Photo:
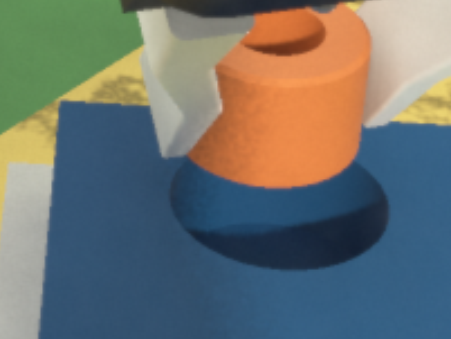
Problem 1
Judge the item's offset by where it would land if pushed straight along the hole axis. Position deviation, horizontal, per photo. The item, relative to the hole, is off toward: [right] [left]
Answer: Left
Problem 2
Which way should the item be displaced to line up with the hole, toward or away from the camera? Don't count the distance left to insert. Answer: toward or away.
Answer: toward
